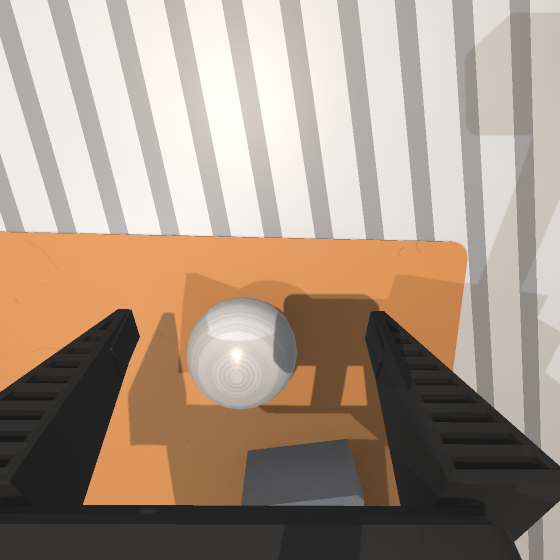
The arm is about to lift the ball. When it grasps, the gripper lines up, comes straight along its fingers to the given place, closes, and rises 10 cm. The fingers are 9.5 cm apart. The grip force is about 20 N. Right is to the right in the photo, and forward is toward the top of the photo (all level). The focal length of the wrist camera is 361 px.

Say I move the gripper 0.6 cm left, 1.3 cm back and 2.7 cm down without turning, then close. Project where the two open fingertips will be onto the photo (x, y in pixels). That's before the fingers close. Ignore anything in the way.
(147, 330) and (340, 332)

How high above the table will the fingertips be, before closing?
1.4 cm

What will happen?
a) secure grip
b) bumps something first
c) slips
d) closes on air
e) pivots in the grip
a
